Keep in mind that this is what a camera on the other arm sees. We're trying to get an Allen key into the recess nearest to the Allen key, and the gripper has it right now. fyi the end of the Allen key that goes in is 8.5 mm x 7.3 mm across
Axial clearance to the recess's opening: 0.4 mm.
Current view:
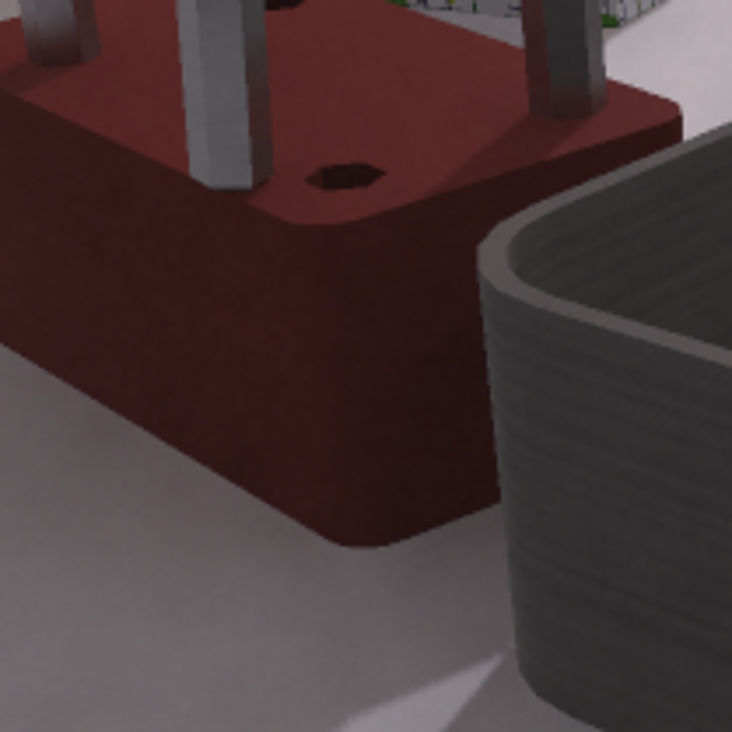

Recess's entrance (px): (344, 176)
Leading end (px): (232, 180)
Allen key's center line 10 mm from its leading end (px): (225, 81)
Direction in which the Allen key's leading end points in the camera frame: [-0.03, 0.83, 0.56]
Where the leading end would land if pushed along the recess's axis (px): (233, 184)
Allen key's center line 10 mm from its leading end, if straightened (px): (217, 82)
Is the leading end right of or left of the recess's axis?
Left
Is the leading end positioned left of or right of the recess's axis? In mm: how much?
11 mm left
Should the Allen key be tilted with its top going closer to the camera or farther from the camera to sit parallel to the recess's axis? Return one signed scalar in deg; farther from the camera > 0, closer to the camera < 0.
-0.3
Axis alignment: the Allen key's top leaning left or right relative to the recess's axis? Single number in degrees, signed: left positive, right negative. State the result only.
-4.7
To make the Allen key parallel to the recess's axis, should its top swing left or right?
Left
